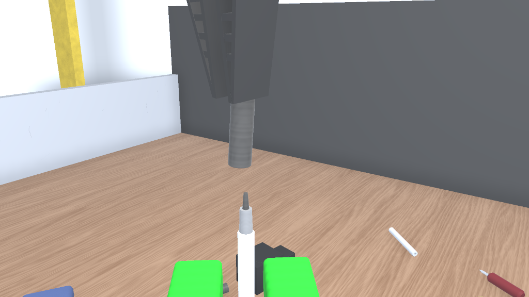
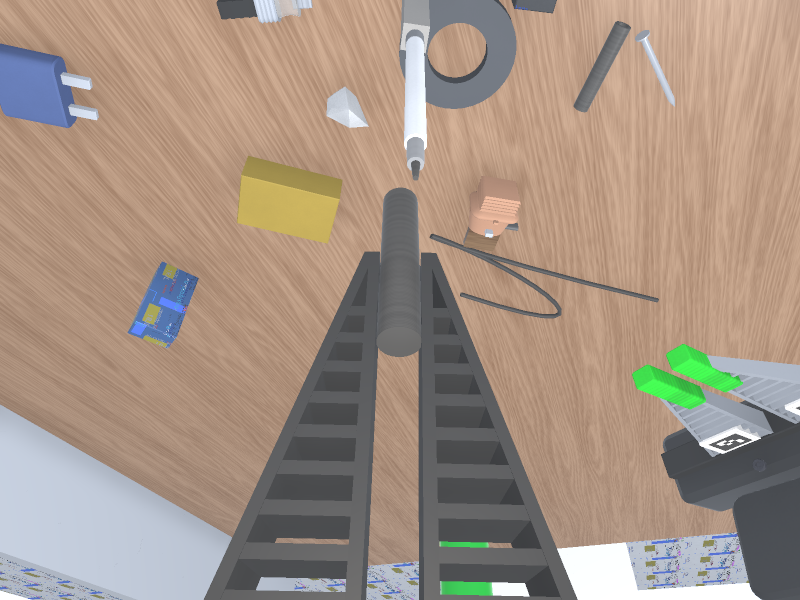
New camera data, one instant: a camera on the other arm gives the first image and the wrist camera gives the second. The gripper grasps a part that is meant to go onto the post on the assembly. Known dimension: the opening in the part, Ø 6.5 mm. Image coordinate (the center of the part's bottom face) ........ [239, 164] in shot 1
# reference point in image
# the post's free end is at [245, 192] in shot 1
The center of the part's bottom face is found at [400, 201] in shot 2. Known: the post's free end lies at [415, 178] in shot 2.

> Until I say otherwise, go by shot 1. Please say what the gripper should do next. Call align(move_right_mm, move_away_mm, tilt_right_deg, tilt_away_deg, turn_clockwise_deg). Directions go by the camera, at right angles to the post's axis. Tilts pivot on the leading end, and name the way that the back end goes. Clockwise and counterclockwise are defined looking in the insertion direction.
align(2.5, -3.7, -3, -1, 0)
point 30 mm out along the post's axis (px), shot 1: [245, 125]
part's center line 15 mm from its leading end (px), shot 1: [241, 131]
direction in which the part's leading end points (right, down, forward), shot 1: [-0.07, 0.96, 0.27]
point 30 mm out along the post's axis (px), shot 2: [416, 244]
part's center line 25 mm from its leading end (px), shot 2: [399, 256]
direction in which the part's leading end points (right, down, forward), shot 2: [0.01, -0.70, 0.71]
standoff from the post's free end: 11.6 mm
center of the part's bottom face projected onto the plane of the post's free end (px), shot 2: [401, 178]
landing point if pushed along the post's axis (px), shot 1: [239, 189]
